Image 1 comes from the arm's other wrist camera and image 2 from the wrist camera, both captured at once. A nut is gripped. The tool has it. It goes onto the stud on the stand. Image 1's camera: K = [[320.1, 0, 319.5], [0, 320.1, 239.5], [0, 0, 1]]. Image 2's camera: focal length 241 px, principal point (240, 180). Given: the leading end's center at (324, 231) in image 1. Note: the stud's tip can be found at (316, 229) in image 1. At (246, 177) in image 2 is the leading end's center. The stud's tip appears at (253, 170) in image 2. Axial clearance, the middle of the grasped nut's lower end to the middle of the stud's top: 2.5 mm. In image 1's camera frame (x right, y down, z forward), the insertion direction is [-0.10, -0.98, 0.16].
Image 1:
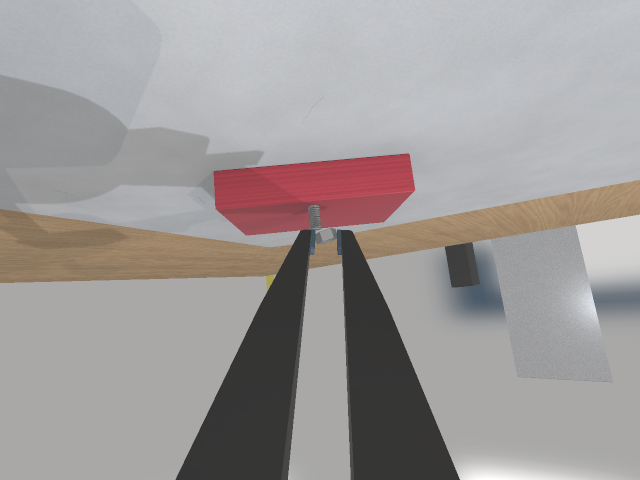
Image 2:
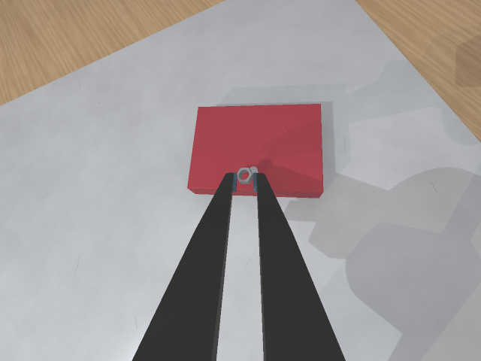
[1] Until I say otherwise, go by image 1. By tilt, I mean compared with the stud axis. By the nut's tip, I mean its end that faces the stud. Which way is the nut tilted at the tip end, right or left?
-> Left
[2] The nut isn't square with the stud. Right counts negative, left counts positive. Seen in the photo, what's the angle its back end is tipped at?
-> -12.3°
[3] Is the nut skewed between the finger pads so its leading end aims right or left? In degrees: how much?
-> left, 18.9°
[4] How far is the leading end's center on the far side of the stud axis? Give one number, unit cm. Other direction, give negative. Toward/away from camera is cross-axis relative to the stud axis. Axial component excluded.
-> -0.56
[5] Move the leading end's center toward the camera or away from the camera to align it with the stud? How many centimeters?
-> away, 0.56 cm
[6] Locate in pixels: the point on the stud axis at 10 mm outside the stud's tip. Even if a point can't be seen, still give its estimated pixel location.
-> (318, 248)
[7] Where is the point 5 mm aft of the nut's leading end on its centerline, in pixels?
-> (327, 241)
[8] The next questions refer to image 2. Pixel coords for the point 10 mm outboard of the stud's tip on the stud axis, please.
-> (251, 165)
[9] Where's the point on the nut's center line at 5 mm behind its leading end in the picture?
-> (243, 174)
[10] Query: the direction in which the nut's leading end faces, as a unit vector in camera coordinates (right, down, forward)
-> [0.35, 0.29, 0.89]
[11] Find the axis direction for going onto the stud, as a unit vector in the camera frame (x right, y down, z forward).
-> [0.15, 0.29, 0.95]
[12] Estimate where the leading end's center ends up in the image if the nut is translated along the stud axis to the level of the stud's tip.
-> (246, 178)
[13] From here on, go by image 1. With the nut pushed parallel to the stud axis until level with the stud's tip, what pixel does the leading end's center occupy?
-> (324, 226)
